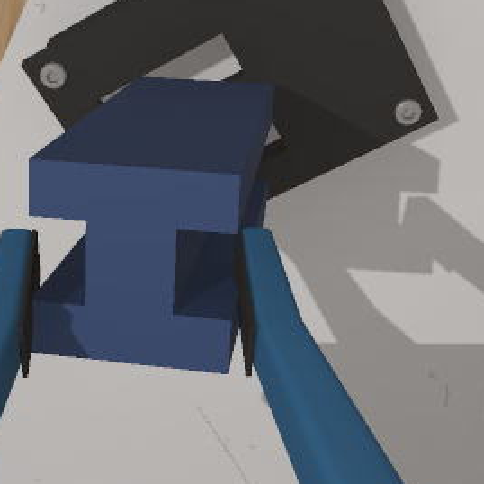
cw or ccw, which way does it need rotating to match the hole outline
ccw

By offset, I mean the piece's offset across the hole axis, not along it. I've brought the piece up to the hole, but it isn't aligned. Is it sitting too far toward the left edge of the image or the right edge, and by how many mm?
The right edge, 2 mm

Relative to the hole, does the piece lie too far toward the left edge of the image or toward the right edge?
It lies too far toward the right edge.

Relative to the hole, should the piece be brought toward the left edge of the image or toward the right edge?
It should be brought toward the left edge.

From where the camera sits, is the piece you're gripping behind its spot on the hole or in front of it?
Behind

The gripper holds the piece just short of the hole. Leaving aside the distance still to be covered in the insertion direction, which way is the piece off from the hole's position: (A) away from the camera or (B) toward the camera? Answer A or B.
A

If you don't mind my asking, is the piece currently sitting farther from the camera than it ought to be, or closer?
farther

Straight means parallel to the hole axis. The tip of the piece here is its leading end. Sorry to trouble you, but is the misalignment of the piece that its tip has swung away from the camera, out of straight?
Yes

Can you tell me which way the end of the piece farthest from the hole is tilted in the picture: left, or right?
Left
